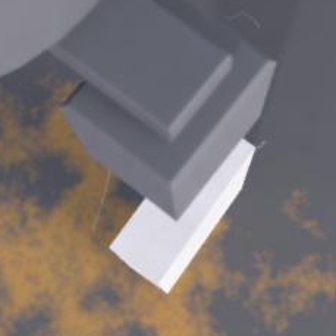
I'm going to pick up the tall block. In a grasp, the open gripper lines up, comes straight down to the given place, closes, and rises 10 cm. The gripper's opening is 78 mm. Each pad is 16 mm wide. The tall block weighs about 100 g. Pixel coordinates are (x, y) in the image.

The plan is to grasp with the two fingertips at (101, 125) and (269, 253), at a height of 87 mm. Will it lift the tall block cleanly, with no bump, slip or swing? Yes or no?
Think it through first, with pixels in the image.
Way in: clear.
Between the pads: nothing. They close 6 mm short of it.
Answer: No
